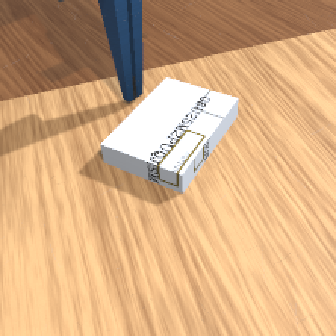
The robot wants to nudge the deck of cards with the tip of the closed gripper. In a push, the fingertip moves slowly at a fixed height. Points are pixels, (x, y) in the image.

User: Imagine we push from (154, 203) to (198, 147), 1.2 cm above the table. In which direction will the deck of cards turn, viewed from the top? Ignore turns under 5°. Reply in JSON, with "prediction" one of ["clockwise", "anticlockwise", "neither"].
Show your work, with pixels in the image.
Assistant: In the image, it goes mostly up.
The center of mass is at (173, 129).
The push's line passes right of the center of mass.
Pushing up, right of the center of mass, turns it counterclockwise.
Answer: {"prediction": "anticlockwise"}
